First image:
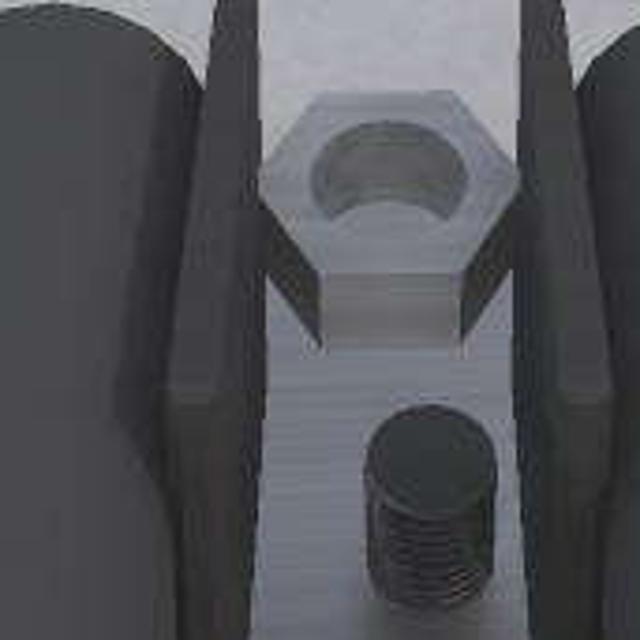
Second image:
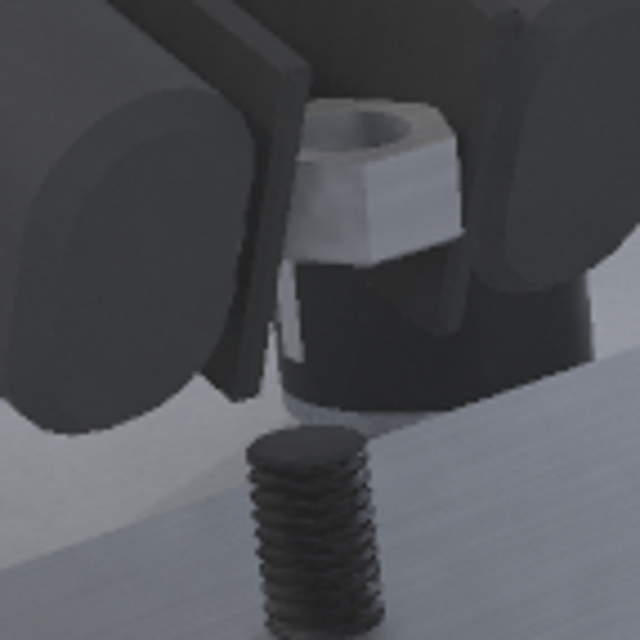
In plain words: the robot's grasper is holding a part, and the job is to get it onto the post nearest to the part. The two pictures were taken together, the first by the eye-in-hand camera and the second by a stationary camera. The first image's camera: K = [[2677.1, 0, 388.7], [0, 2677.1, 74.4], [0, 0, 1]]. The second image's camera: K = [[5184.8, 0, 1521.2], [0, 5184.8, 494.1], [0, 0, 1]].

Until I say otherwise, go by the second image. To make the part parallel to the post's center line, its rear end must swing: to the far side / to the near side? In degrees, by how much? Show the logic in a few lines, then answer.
Lower end at (351, 232)
10 mm back along its center line: (336, 31)
If it were straight, that would be at (330, 29)
The difference has a component of 2.7 px to the near side
At about 4.9 px/mm, that's 2.7 / 4.9 = 0.6 mm
Its rear end leans asin(0.6 / 10) = 3° that way, so its lower end points to the far side
So: Far side, 3 degrees

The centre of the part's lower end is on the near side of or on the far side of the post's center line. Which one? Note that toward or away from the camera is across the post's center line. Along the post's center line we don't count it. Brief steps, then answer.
The second image: lower end at (351, 232), post at (305, 442)
The first image: lower end at (388, 260), post at (430, 458)
Let g be the gap along the axis, d the offset away from the second image's camera, and s the offset to the right in the second image
s ≈ 3.2 mm
In the second image it looks 9.8 mm out along the axis: 0.95 g + 0.3 d = 9.8
In the first image it looks 8.1 mm out along the axis: 0.52 g - 0.7 d + 0.49 s = 8.1
Solving: g = 10.7 mm, d = -1.4 mm
So: Near side

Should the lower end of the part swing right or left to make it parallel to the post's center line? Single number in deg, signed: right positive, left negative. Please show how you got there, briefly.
Lower end at (351, 232)
10 mm back along its center line: (336, 31)
If it were straight, that would be at (330, 29)
The difference has a component of 6.4 px right
At about 21.65 px/mm, that's 6.4 / 21.65 = 0.3 mm
Its rear end leans asin(0.3 / 10) = 2° that way, so its lower end points left
So: +2
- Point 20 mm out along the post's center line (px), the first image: (432, 181)
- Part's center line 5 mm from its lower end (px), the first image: (388, 181)
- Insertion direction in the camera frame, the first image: [0.01, 0.64, 0.77]
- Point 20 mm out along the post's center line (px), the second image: (261, 43)
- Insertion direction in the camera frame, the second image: [0.03, 0.94, 0.33]
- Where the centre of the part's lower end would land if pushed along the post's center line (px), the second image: (374, 443)
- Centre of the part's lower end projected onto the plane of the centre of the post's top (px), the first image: (390, 400)

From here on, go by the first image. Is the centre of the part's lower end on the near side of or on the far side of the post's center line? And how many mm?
Far side, 3.0 mm

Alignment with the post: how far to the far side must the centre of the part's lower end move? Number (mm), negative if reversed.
-3.0

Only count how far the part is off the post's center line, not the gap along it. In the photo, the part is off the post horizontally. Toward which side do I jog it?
The right side
